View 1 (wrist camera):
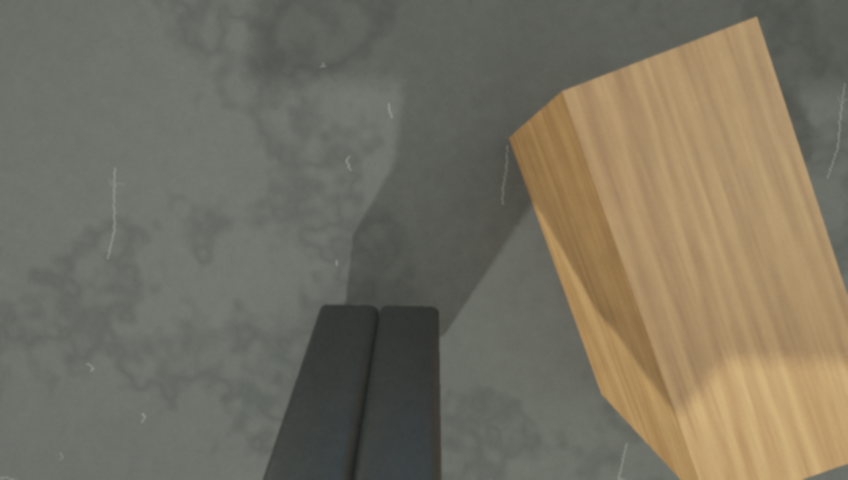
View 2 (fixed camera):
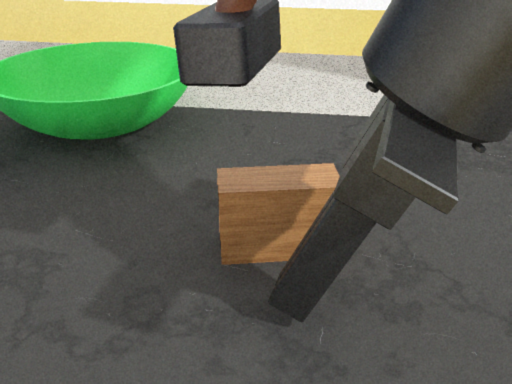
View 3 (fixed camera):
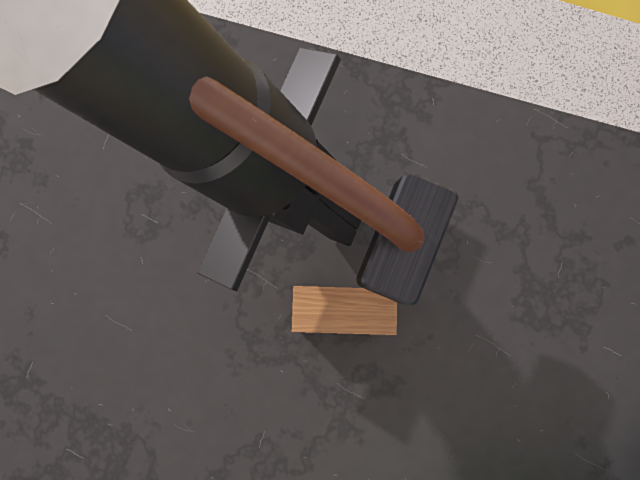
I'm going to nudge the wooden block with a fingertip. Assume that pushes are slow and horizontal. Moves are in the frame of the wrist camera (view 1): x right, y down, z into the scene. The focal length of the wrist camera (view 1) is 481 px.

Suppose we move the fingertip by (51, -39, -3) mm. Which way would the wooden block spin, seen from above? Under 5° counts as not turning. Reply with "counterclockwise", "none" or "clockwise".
clockwise

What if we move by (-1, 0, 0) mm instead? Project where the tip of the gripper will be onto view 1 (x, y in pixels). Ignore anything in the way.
(376, 338)
